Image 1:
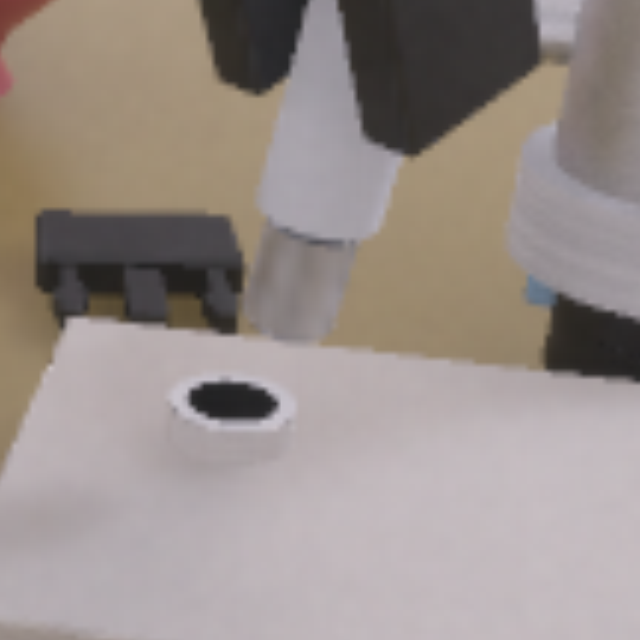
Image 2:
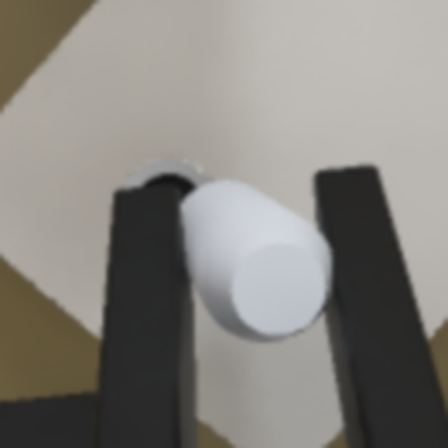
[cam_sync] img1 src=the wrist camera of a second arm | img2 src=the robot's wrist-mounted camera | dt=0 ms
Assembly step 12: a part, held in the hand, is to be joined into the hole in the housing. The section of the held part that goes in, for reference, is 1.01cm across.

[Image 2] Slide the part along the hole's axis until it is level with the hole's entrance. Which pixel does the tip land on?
(214, 202)
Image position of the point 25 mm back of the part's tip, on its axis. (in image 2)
(237, 244)
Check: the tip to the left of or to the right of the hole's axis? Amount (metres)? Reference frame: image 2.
0.0067 m right
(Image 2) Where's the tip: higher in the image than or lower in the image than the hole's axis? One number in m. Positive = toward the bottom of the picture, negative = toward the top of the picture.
-0.0008
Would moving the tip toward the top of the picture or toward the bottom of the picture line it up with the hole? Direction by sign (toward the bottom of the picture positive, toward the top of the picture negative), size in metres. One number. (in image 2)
0.0008
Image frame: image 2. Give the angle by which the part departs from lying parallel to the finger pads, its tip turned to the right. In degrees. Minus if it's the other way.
-7
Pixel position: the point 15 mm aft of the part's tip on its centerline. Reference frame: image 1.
(320, 203)
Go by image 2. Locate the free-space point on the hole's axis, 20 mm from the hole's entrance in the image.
(161, 237)
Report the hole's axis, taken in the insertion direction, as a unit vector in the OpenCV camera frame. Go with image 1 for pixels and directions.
[0.00, 0.87, 0.50]
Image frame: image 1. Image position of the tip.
(284, 328)
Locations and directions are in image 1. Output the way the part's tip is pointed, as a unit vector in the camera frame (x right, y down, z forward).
[-0.13, 0.82, 0.55]
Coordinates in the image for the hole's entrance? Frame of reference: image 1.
(232, 401)
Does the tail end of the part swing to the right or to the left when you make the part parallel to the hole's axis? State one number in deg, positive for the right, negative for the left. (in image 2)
-7
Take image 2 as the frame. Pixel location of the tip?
(213, 219)
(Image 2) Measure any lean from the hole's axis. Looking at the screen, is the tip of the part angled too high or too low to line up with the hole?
Too low
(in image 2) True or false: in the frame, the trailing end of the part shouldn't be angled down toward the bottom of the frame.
False
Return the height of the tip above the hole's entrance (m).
0.0119
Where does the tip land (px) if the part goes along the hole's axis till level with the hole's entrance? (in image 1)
(272, 424)
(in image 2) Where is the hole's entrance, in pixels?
(169, 207)
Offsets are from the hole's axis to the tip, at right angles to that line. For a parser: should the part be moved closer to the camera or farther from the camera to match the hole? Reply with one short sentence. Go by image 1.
It should be moved farther from the camera.
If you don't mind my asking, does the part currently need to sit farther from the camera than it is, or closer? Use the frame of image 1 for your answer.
farther
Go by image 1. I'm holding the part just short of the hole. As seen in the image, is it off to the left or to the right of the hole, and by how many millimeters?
To the right, 4.7 mm
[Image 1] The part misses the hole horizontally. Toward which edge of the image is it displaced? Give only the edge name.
right
